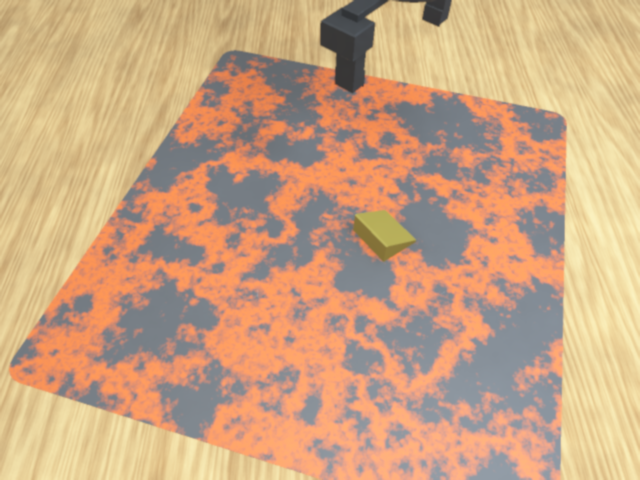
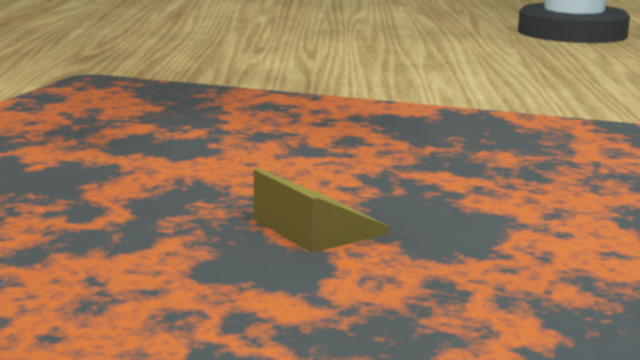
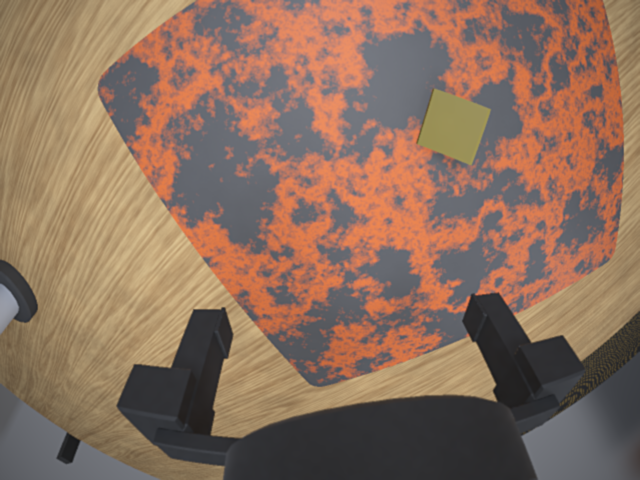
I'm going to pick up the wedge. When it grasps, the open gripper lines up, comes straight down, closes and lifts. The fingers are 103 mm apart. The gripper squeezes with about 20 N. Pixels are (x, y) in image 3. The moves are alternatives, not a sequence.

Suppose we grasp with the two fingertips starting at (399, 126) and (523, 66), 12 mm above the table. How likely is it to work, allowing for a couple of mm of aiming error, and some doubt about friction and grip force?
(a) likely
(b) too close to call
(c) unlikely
c

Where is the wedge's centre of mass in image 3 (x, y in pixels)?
(456, 127)

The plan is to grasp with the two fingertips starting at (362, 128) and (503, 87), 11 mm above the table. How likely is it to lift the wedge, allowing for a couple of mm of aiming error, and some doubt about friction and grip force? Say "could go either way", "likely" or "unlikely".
unlikely
